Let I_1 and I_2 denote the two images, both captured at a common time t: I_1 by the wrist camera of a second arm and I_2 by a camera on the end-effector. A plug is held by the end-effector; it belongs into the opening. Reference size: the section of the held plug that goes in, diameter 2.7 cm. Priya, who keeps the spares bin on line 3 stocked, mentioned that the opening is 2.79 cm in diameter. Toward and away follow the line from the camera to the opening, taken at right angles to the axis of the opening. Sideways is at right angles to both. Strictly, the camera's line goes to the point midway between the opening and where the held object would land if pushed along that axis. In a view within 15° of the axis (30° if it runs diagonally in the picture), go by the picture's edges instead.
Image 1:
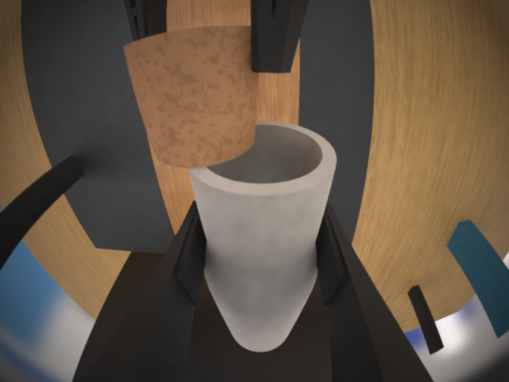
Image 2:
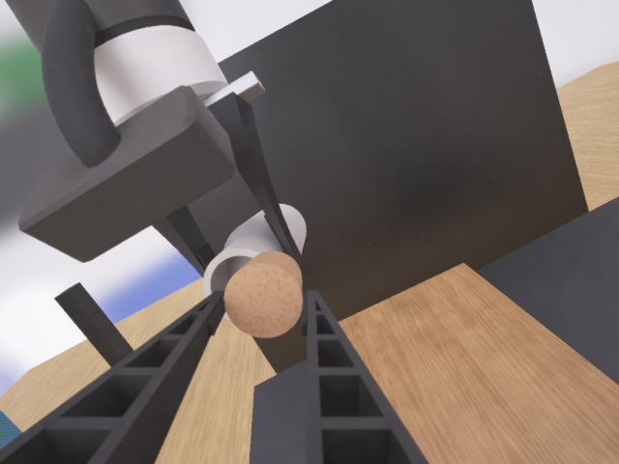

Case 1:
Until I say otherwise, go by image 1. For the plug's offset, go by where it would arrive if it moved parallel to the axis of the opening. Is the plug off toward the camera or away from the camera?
away from the camera
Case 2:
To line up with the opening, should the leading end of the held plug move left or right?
right
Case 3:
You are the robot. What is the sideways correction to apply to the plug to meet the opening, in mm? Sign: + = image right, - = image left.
+13.5 mm
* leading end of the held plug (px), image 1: [204, 140]
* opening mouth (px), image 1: [261, 146]
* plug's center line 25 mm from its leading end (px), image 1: [192, 37]
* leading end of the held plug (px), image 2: [273, 278]
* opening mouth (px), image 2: [241, 286]
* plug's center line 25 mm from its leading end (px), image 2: [263, 300]
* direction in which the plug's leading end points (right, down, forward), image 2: [0.04, -0.18, 0.98]
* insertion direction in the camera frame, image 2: [0.04, -0.18, 0.98]
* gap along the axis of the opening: 0.3 mm
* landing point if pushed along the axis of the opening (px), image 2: [273, 278]
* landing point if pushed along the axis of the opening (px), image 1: [204, 141]
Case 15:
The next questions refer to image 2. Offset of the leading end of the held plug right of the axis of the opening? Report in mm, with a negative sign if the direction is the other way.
+10.3
